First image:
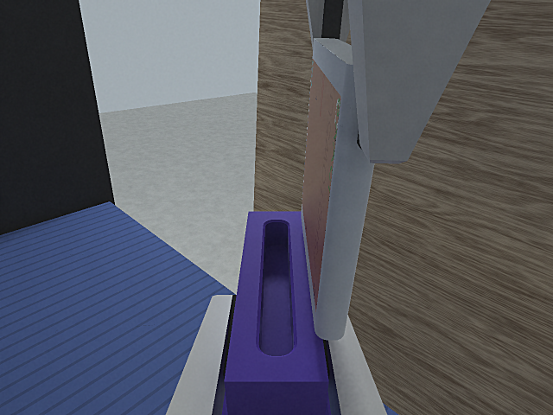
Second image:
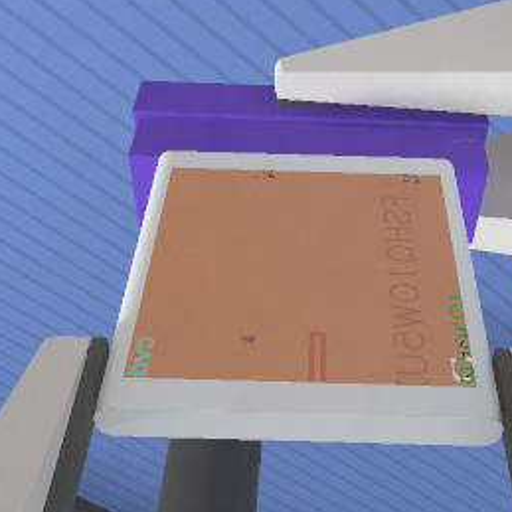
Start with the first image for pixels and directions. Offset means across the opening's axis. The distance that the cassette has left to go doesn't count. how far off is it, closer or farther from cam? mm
farther, 1.2 mm
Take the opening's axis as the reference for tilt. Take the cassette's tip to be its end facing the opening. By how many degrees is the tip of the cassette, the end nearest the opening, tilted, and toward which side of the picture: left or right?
2° to the left
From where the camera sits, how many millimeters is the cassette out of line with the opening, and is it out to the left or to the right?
11.9 mm, to the right
